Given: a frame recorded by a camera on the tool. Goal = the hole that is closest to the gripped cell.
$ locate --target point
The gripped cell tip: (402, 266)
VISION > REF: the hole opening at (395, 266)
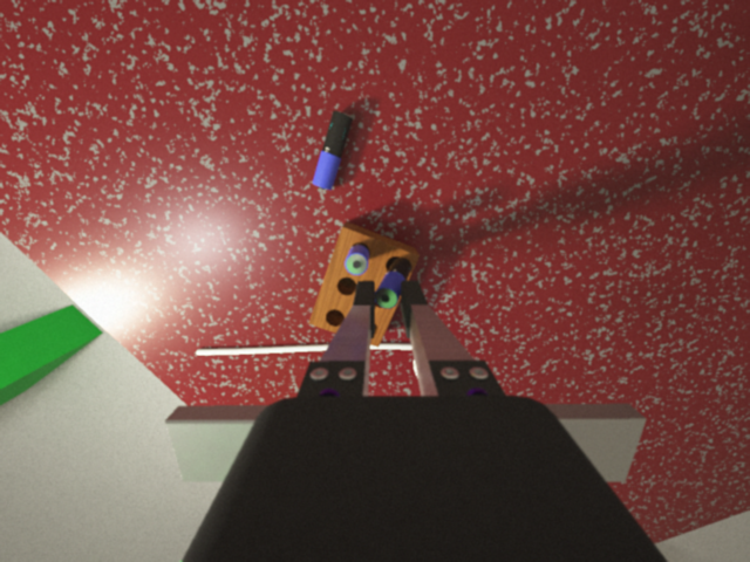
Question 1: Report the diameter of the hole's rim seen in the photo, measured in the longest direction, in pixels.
20
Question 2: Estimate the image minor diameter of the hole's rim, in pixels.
19
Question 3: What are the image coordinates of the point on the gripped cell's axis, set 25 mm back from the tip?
(394, 280)
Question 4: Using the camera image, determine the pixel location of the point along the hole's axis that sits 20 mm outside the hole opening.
(397, 274)
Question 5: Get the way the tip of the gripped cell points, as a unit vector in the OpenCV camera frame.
[0.27, -0.41, 0.87]
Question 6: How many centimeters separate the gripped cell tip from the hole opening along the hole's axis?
Unclear from this far: roughly 0.00 to 1.80 cm. A closer look would help.
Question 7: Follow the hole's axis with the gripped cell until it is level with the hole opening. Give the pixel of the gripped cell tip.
(401, 265)
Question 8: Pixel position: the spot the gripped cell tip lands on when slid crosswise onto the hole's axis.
(395, 266)
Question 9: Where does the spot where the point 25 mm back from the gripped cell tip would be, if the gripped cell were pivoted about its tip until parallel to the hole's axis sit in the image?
(405, 276)
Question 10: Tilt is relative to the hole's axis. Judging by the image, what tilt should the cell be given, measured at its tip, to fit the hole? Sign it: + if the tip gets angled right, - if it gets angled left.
-16°
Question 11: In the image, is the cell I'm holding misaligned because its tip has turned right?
Yes
